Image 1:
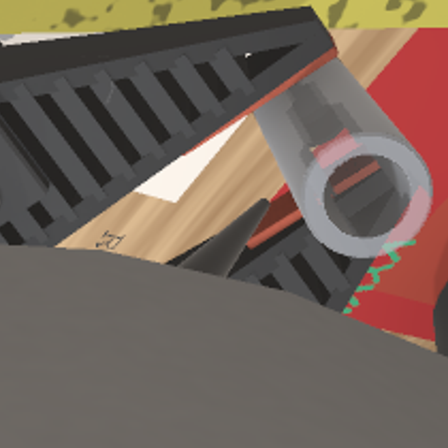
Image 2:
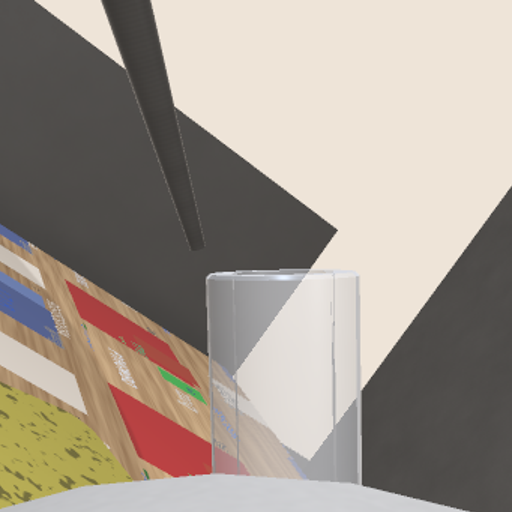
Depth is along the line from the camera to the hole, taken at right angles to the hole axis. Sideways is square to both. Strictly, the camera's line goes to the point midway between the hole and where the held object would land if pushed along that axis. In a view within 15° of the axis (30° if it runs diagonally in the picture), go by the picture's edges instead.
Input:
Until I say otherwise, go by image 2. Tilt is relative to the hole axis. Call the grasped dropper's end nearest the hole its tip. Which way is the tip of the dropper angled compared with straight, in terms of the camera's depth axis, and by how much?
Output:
Away from the camera, 16.4°
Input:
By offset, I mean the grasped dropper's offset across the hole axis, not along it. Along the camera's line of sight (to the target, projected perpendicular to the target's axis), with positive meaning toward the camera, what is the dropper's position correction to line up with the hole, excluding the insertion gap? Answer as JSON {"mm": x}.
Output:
{"mm": -9.2}
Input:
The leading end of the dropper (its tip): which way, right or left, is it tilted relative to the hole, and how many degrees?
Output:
Right, 13.1°
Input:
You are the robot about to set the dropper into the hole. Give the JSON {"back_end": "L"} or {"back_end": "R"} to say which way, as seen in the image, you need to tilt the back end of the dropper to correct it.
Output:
{"back_end": "R"}
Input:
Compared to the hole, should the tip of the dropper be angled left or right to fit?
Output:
Left.
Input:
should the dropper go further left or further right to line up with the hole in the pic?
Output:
further right
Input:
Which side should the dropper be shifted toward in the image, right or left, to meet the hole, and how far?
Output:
Right, 7.9 mm
